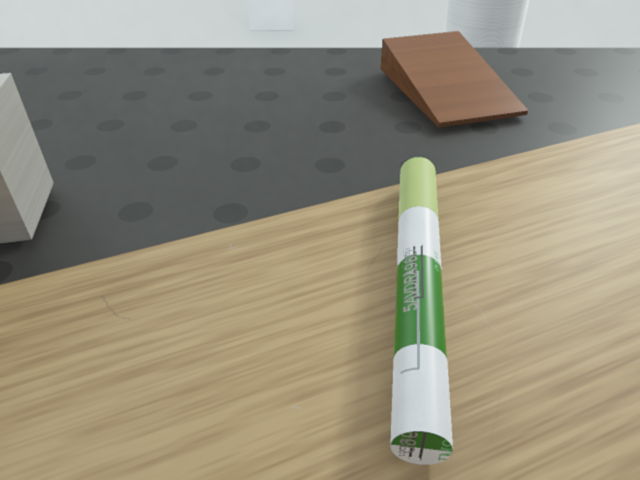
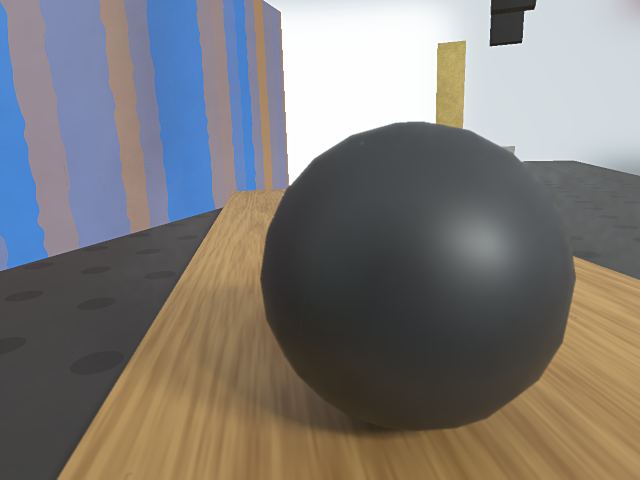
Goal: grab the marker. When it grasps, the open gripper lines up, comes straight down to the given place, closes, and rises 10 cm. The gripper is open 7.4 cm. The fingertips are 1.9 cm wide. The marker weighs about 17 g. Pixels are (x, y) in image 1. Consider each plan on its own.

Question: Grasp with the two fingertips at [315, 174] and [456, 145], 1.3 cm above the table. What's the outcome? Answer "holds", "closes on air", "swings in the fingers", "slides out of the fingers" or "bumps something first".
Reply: slides out of the fingers

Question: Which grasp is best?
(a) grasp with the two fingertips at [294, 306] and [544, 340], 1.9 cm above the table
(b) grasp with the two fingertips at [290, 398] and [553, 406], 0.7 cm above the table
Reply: (b)

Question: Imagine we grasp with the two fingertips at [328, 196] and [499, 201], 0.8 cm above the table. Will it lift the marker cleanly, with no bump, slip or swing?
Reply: Yes.

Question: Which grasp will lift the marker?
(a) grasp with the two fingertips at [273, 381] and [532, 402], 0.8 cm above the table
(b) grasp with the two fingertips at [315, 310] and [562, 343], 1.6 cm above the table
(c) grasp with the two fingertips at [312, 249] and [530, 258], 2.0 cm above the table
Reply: (a)

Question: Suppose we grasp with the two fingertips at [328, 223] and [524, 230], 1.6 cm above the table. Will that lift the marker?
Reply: No

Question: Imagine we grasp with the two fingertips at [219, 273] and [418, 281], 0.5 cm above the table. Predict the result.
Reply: A finger hits the marker on the way in.

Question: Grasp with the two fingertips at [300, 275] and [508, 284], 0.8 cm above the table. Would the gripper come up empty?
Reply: No.

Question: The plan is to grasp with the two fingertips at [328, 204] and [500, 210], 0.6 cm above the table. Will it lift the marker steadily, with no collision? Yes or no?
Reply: Yes
